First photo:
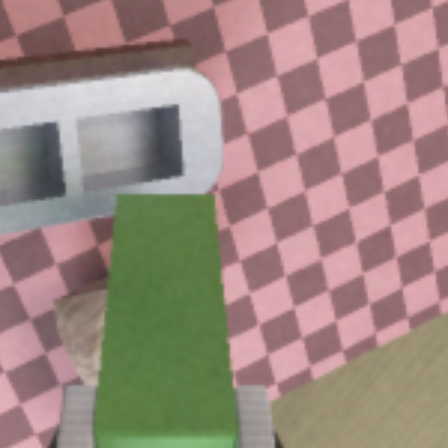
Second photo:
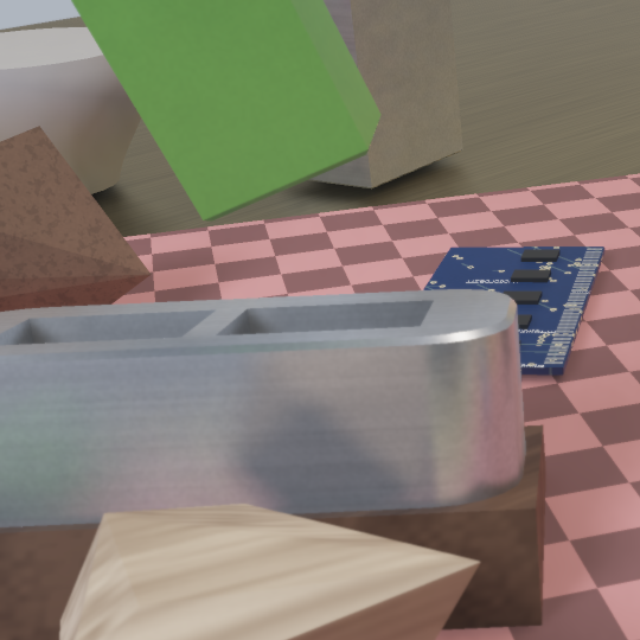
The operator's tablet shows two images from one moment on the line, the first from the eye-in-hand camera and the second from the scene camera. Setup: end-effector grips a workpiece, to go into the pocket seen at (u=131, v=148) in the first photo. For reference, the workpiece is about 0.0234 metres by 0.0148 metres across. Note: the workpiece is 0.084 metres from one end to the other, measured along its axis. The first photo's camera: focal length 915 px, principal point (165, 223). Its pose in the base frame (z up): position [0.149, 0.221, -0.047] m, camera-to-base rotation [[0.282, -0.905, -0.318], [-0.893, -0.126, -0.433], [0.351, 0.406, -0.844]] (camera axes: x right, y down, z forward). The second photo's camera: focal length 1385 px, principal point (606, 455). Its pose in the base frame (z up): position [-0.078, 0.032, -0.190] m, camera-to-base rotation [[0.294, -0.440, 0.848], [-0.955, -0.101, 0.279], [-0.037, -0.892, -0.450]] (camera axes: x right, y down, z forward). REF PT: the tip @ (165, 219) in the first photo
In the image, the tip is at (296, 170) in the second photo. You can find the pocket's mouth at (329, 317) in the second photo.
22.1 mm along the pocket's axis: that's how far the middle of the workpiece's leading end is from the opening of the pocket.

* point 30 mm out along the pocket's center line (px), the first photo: (171, 170)
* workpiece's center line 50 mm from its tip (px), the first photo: (165, 342)
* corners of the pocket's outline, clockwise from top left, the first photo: (75, 118), (178, 104), (184, 176), (83, 192)
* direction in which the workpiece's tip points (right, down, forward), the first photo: [0.00, -0.49, 0.87]
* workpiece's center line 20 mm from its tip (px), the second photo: (217, 26)
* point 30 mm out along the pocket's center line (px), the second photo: (308, 102)
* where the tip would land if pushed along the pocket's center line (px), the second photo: (314, 337)
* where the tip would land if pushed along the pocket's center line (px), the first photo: (137, 198)
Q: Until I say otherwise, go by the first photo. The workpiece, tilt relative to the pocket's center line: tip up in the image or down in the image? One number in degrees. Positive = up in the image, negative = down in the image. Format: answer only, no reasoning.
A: 14.1
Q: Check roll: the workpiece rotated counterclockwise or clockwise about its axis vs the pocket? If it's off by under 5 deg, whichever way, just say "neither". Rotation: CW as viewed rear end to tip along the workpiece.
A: neither
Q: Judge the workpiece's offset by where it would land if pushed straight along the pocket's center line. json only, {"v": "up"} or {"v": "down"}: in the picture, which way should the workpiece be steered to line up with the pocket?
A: {"v": "up"}
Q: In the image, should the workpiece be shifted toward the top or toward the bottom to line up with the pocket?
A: Toward the top
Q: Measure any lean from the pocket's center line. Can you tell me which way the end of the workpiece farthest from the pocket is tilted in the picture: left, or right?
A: Left
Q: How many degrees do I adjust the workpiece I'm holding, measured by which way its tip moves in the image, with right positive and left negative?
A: -19.4°
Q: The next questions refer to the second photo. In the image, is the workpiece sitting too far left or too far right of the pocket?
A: Left
